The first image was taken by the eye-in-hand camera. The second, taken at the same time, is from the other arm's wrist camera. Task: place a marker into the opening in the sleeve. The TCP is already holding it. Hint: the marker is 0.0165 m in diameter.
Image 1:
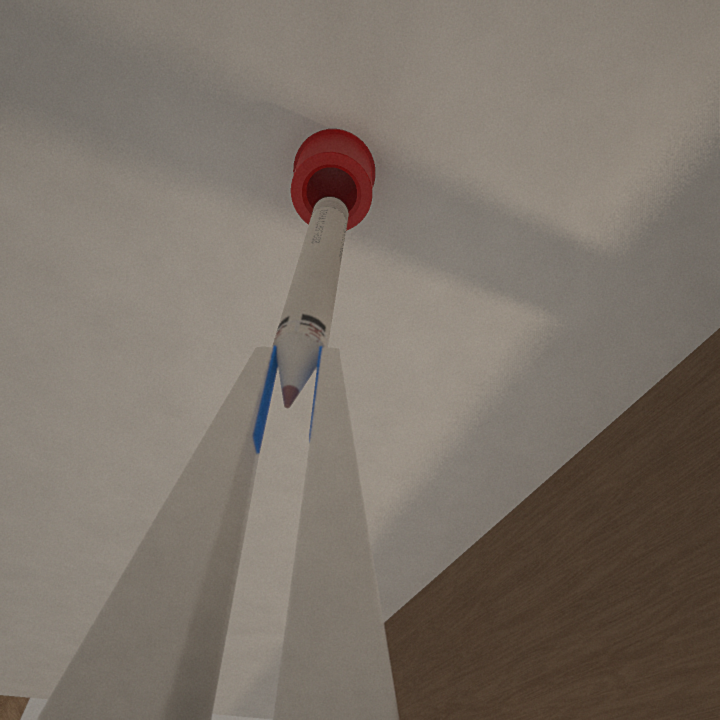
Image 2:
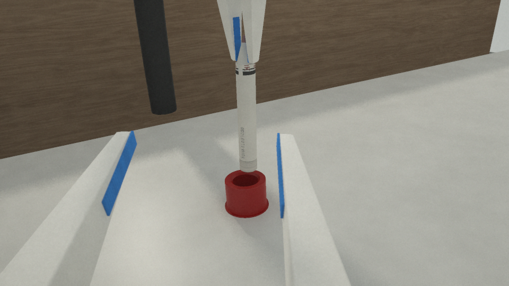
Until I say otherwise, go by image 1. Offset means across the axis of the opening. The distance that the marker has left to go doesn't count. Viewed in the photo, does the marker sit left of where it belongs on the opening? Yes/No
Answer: No
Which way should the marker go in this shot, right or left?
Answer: It should go left.
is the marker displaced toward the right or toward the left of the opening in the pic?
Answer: toward the right
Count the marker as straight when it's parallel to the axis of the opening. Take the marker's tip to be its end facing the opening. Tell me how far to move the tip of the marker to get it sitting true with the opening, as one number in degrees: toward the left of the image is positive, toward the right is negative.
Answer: 2°
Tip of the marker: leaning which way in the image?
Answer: Right
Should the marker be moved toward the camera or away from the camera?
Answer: toward the camera
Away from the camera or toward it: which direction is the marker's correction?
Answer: Toward the camera.
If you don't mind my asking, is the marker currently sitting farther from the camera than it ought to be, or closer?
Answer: farther
